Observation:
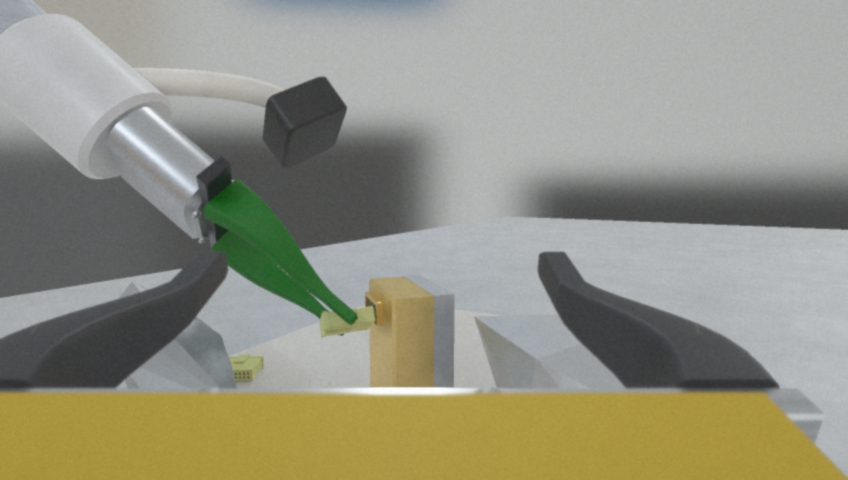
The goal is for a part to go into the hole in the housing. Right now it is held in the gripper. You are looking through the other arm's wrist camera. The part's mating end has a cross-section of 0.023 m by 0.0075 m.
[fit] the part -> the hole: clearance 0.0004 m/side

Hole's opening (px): (370, 308)
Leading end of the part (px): (370, 318)
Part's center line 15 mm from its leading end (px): (340, 322)
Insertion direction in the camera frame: [0.95, -0.04, 0.30]
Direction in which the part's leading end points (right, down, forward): [0.96, -0.09, 0.28]
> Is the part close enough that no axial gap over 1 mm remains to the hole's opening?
Yes
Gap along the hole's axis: 1 mm
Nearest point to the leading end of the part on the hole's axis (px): (369, 308)
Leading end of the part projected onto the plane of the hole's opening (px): (371, 318)
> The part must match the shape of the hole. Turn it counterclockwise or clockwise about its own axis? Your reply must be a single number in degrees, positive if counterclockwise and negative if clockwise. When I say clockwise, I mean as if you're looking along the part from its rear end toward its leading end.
-26.7
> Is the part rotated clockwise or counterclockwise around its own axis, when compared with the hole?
Counterclockwise
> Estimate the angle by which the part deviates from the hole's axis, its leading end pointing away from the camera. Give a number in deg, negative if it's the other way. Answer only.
-1.4
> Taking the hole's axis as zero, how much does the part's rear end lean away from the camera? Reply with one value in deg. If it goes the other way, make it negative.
1.4
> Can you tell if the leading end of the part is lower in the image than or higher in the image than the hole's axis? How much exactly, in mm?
Lower, 5 mm
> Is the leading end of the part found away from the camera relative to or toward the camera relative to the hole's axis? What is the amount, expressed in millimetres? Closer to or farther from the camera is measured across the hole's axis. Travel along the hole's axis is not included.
Unclear from this view: probably between 5 mm toward and 6 mm away. A closer look or another angle would help.
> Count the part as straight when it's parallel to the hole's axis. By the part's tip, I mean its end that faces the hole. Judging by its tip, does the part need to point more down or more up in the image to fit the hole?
down
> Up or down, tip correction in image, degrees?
Down 3.0°
